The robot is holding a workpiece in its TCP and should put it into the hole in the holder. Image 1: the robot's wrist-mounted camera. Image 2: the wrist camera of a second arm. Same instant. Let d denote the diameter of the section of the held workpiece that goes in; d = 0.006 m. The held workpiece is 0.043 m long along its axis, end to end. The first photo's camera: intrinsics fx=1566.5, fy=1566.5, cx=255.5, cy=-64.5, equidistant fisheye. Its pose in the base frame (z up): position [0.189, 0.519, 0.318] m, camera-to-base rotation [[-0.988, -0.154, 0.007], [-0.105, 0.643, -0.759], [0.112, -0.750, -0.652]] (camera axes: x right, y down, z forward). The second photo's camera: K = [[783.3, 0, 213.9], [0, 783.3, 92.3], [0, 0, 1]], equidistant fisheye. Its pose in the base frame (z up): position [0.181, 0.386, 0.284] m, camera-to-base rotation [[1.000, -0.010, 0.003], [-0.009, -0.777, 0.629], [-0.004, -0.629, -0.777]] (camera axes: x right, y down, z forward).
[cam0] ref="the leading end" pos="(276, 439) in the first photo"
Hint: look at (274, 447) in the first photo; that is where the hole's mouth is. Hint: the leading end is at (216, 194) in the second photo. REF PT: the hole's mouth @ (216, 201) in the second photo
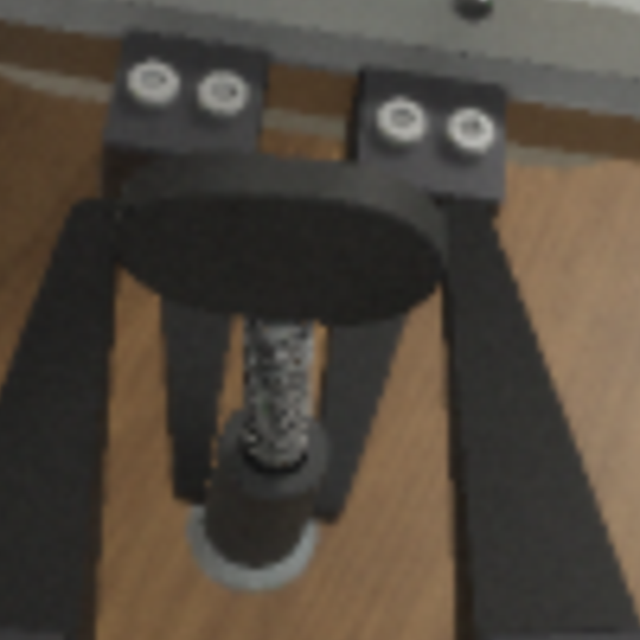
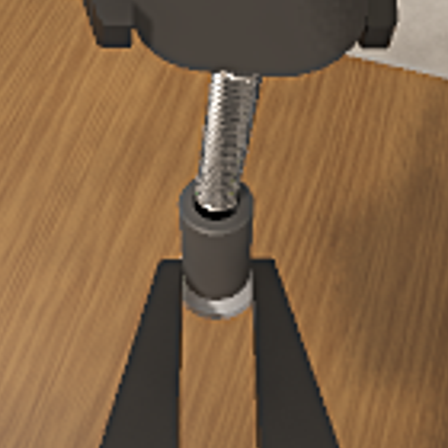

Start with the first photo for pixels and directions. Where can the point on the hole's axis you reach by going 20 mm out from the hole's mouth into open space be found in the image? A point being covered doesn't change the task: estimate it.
(300, 346)

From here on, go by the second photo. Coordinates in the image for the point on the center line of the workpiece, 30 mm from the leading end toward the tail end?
(244, 30)

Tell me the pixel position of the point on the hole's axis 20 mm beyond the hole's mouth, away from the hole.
(215, 102)

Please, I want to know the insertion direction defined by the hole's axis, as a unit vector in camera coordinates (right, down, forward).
[0.00, 0.70, 0.72]

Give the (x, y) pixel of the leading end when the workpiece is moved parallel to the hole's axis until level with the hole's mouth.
(216, 201)

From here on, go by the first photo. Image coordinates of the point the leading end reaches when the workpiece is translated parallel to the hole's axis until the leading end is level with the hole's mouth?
(274, 447)

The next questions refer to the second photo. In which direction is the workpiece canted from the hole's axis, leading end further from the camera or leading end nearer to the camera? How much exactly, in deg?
0 deg

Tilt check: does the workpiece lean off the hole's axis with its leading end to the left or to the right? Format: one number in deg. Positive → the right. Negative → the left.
-6

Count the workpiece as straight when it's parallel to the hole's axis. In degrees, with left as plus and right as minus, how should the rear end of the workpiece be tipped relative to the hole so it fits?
+6°
